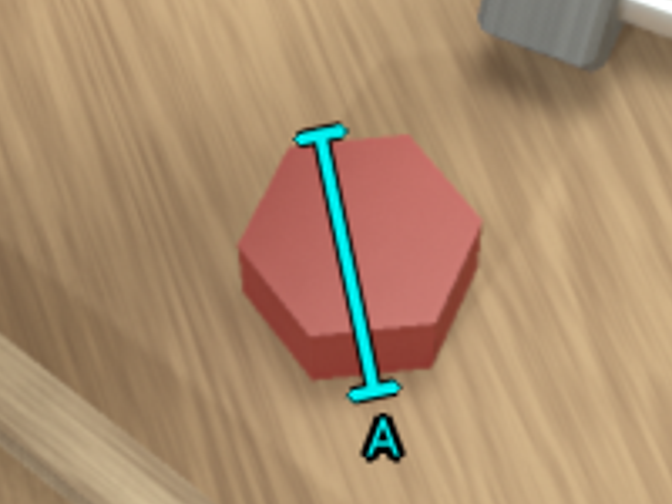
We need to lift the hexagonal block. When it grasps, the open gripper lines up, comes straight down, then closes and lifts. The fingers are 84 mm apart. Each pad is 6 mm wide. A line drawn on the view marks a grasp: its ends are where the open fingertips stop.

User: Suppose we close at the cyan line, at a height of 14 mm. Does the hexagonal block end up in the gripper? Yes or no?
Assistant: Yes
